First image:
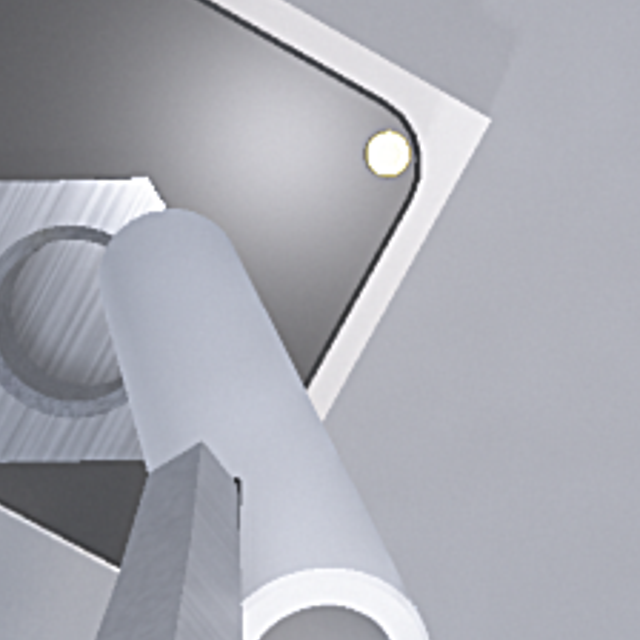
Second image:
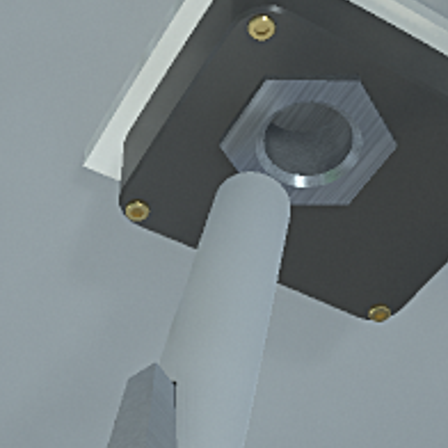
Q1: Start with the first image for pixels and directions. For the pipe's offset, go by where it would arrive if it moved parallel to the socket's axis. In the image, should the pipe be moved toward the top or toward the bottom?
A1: Bottom
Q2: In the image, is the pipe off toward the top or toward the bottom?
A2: Top
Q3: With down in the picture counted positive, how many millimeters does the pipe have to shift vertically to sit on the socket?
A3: 6.3 mm
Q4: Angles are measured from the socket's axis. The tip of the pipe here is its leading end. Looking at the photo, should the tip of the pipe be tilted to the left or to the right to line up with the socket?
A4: To the right.
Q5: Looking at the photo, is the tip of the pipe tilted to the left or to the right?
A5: To the left.
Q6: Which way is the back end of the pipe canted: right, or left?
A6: It's canted right.
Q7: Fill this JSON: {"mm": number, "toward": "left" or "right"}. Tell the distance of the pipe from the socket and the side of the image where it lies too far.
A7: {"mm": 12.8, "toward": "right"}
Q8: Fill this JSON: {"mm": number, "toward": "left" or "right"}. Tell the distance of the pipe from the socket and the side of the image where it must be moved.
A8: {"mm": 12.8, "toward": "left"}
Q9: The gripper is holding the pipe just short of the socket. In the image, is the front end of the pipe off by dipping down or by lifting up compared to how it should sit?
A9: up
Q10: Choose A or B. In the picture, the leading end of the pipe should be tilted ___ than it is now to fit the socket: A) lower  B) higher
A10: A
